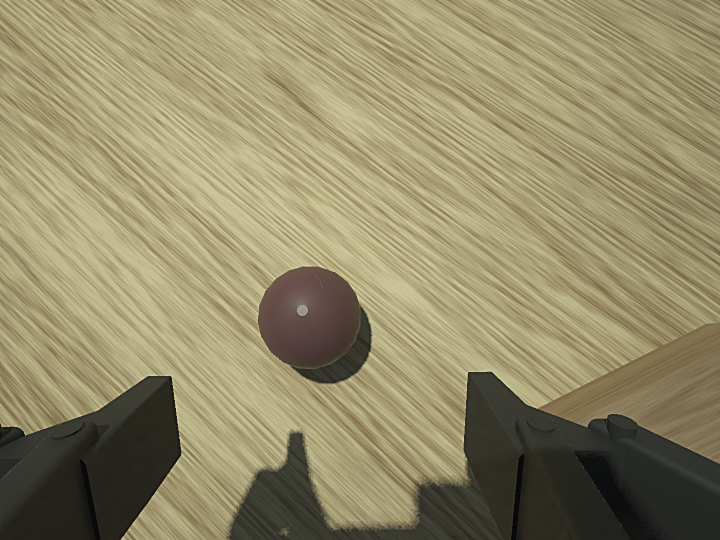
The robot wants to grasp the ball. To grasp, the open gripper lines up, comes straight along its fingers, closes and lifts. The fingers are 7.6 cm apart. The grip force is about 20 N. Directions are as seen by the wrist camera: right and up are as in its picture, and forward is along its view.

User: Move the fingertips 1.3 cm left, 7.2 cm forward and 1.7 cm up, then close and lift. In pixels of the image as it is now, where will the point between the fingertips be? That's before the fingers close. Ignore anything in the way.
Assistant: [311, 315]

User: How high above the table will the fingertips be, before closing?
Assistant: 2.7 cm

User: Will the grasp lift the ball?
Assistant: Yes.

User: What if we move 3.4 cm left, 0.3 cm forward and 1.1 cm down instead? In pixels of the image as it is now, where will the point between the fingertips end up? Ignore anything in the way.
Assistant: [199, 452]

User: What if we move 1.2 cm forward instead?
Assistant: [326, 397]

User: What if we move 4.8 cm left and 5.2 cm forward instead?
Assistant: [221, 361]

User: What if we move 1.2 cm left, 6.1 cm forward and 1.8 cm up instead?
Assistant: [310, 315]
